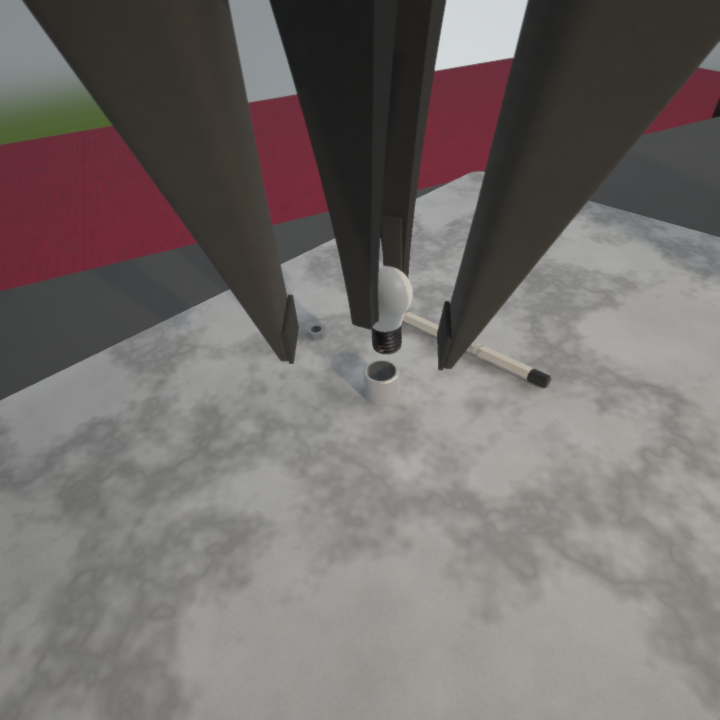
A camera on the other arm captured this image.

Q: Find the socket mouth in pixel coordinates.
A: [381, 370]
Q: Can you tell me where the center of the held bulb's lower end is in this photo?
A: [386, 345]
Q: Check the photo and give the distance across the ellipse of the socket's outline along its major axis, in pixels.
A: 29 px
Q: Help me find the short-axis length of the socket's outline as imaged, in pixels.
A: 20 px
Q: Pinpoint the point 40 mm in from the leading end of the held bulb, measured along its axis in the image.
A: [384, 271]
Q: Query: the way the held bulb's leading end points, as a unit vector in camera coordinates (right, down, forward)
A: [0.07, 0.73, 0.68]
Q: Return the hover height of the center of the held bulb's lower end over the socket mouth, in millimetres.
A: 17 mm
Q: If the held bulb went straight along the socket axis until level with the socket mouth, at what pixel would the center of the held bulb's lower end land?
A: [387, 372]
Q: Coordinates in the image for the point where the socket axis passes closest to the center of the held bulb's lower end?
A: [380, 344]
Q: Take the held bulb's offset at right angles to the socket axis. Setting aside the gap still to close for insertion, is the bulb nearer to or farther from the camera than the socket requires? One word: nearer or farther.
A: nearer
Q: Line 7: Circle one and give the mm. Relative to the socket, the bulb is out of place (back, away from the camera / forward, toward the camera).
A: Forward, toward the camera, 1 mm
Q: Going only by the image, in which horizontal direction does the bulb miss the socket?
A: Rightward
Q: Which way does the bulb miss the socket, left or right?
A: right
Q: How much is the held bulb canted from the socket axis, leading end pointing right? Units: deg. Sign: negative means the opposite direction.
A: 0
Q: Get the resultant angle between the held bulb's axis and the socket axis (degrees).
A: 1°
